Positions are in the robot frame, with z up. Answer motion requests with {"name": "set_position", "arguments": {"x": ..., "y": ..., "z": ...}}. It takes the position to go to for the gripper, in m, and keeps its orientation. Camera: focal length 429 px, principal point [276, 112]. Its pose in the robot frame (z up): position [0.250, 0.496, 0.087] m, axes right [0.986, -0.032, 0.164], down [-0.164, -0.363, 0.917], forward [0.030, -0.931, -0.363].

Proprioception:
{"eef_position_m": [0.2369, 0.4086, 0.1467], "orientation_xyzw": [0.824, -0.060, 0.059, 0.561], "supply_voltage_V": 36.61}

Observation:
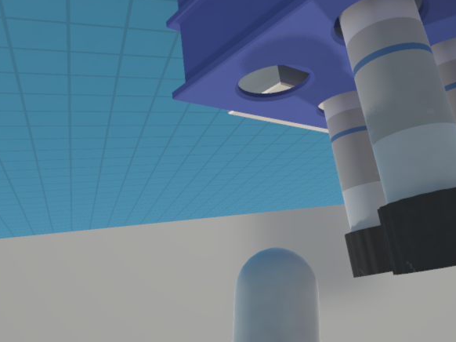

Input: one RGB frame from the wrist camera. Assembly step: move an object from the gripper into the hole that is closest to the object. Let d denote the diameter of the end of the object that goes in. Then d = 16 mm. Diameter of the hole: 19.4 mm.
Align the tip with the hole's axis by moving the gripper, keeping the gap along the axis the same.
{"name": "set_position", "arguments": {"x": 0.2430, "y": 0.3963, "z": 0.1467}}
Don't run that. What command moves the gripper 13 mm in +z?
{"name": "set_position", "arguments": {"x": 0.2369, "y": 0.4086, "z": 0.1597}}
